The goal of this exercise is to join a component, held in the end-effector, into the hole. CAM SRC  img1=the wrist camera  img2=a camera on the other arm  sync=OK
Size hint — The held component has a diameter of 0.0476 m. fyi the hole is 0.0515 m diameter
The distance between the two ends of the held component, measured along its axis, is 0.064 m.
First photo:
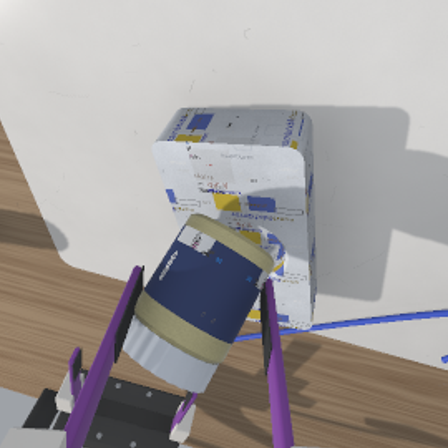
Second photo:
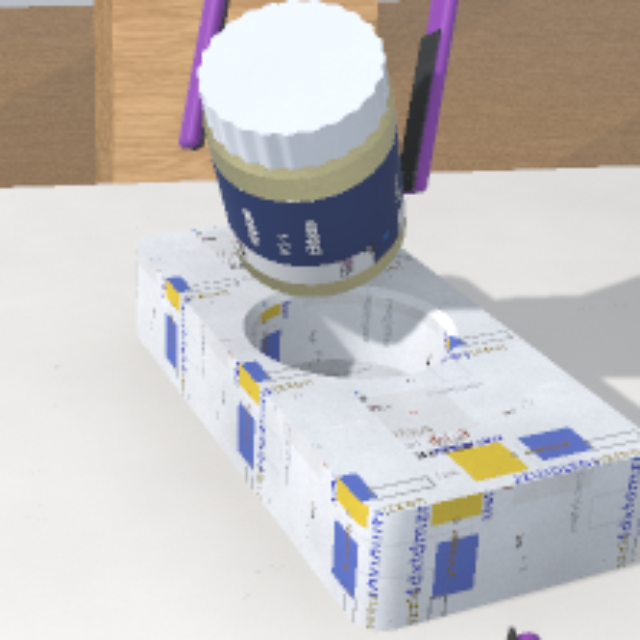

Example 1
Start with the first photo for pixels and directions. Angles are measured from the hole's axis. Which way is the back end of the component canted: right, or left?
It's canted left.

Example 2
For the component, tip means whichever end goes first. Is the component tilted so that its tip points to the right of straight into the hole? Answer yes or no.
yes

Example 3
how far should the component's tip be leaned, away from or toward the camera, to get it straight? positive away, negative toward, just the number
+29.4°

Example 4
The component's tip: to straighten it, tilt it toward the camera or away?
Away, by 29.4°.

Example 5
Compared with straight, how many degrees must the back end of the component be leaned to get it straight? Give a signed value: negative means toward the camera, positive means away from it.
-29.4°

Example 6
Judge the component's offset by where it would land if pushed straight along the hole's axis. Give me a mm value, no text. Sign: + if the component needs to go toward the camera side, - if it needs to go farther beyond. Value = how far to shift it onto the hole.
-31
